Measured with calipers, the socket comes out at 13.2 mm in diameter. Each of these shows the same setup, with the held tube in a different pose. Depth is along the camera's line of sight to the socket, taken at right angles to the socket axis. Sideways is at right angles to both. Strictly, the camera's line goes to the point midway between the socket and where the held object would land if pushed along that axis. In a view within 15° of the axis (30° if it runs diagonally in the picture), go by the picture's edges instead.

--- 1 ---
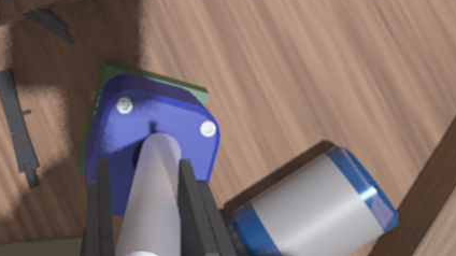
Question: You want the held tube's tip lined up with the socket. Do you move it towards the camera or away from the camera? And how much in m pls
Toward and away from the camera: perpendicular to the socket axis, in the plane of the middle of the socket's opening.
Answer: 0.002 m away
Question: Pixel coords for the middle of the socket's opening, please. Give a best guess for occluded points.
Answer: (153, 159)
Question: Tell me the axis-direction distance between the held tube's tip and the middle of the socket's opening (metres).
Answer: 0.002

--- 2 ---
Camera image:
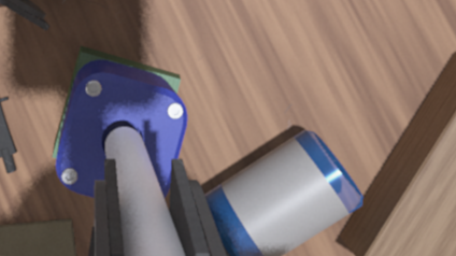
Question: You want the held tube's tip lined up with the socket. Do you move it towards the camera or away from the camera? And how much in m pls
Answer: 0.000 m
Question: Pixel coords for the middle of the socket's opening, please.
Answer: (122, 141)
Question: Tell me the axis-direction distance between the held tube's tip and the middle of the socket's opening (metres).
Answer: 0.005

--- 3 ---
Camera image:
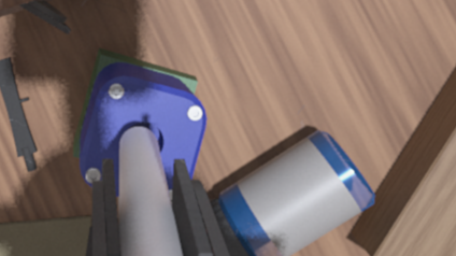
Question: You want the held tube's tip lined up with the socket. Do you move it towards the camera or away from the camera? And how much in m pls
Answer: 0.003 m away
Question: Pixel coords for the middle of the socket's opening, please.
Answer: (143, 141)
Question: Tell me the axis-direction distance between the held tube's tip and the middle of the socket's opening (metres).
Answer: 0.012

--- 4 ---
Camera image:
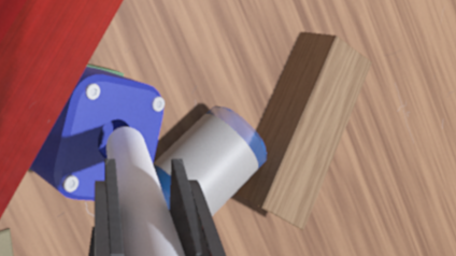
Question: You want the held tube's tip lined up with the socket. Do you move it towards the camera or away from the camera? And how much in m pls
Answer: 0.002 m away
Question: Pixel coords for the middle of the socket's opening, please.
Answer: (115, 139)
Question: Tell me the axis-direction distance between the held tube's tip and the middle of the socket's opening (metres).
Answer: 0.009

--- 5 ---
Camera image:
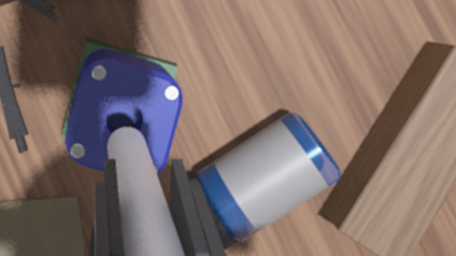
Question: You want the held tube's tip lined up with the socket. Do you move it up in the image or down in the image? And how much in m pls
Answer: 0.001 m up
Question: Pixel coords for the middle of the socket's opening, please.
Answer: (124, 119)
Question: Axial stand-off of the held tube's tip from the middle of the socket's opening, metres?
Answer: Unclear when looking along the axis: probably 0.015 to 0.036 m. A side view would settle it.

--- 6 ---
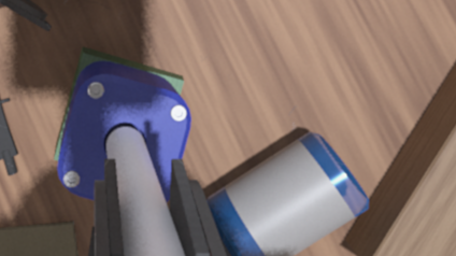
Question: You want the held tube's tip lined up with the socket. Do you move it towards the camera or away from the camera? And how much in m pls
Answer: 0.000 m
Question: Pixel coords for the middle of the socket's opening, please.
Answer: (124, 143)
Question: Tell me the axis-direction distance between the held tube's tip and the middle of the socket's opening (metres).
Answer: 0.003

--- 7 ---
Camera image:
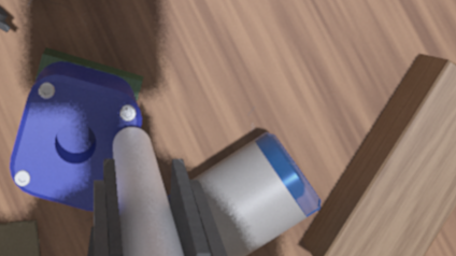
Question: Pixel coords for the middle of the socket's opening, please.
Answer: (75, 143)
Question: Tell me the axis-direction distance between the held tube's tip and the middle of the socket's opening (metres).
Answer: 0.005
